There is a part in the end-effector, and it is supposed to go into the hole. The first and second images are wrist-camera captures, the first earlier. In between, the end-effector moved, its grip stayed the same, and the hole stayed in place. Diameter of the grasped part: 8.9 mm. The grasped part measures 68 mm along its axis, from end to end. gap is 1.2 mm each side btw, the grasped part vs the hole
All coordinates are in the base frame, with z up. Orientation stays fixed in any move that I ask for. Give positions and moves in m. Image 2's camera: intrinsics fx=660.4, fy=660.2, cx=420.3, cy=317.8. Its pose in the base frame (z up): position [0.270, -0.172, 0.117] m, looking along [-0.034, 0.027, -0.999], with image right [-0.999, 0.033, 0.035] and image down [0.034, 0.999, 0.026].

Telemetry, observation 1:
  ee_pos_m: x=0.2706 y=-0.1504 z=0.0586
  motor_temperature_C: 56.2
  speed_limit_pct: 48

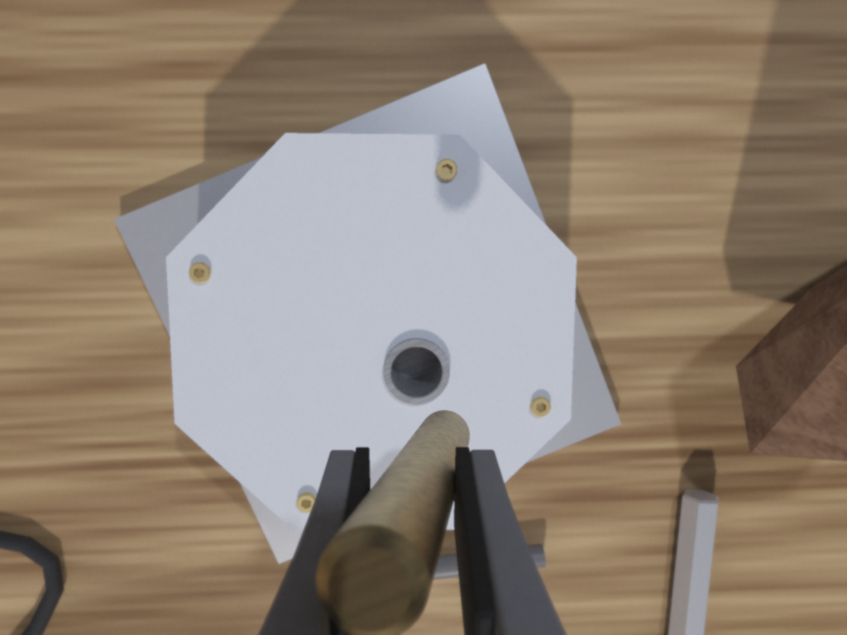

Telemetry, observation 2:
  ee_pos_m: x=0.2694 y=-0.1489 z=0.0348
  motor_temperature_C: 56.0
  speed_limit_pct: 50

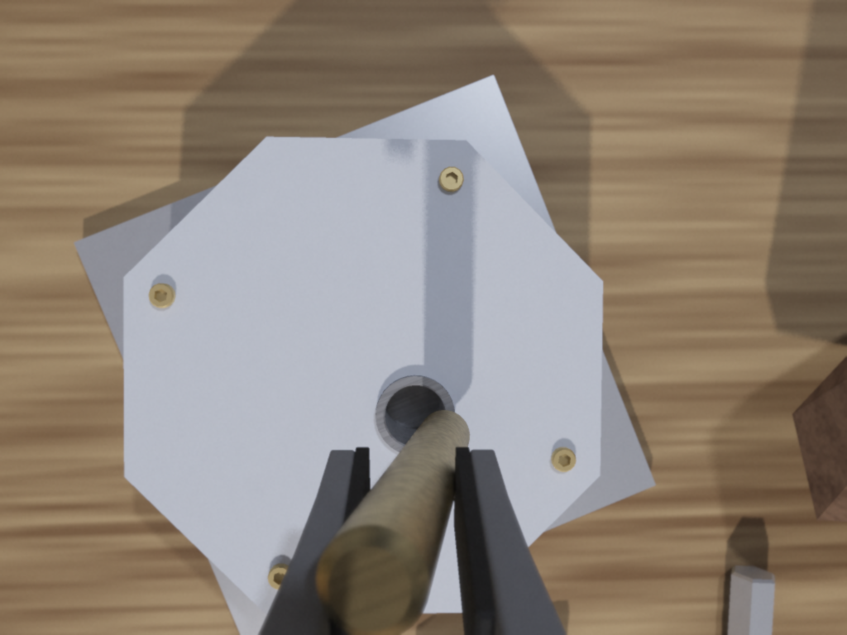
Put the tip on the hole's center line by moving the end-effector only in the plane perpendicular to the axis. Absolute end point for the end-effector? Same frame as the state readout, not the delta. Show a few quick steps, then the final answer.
Now at x=0.2694 y=-0.1489 z=0.0348
Move by x=0.0051 y=-0.0028 z=0.0000
x: 0.2694 + 0.0051 = 0.2745
y: -0.1489 - 0.0028 = -0.1517
z: 0.0348 + 0.0000 = 0.0348
So: x=0.2745 y=-0.1517 z=0.0348
